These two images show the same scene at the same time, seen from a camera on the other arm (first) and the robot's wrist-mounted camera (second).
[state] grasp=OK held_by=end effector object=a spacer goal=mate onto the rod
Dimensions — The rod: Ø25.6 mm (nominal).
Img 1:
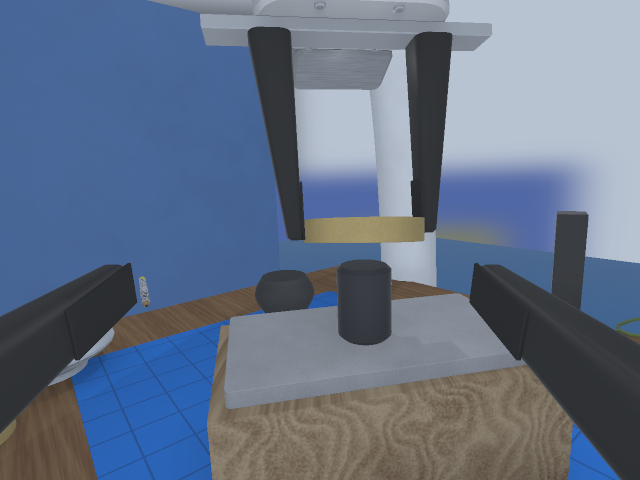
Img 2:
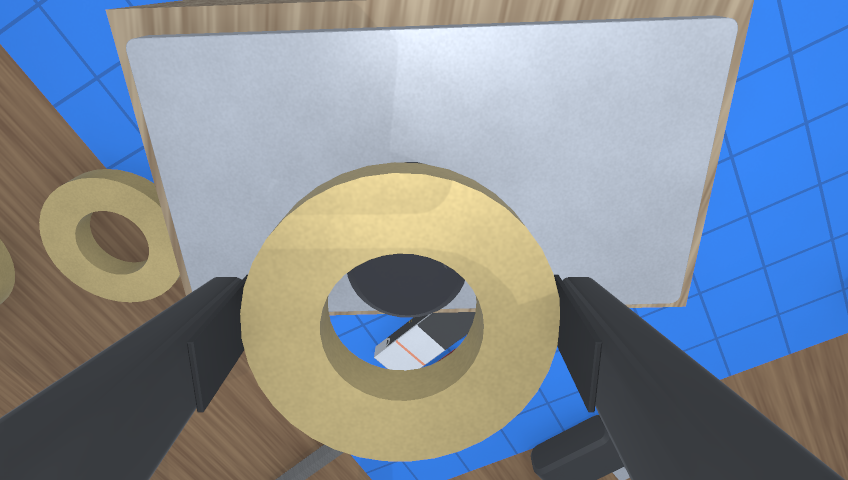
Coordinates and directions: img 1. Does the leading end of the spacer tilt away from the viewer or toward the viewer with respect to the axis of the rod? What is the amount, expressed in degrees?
9° toward
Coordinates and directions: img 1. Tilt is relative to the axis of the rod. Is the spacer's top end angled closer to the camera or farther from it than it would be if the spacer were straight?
It's angled farther from the camera.
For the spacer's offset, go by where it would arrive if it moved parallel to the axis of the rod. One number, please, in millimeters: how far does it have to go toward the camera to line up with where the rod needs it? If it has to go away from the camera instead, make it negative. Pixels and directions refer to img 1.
-0.8 mm
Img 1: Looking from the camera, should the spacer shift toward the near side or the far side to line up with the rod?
Far side
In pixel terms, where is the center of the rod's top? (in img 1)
(363, 264)
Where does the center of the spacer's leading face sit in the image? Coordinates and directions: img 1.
(363, 241)
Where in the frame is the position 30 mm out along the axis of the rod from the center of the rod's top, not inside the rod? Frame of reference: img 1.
(362, 200)
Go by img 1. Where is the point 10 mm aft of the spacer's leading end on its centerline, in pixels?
(362, 219)
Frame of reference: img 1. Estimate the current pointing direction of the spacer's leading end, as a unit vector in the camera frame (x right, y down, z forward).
[0.02, 1.00, 0.02]
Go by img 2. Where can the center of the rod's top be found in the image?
(406, 272)
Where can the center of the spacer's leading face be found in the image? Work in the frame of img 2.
(402, 305)
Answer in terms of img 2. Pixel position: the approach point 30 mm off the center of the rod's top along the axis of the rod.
(398, 368)
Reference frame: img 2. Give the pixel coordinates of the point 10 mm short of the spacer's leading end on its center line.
(402, 330)
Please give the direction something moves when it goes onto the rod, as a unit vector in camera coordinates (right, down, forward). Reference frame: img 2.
[0.00, -0.45, 0.89]
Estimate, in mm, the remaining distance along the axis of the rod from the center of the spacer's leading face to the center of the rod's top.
11.2 mm
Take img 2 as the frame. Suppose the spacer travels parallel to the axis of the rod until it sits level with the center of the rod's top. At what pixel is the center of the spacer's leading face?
(405, 275)
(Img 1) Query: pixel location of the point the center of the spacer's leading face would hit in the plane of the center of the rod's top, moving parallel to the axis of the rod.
(363, 265)
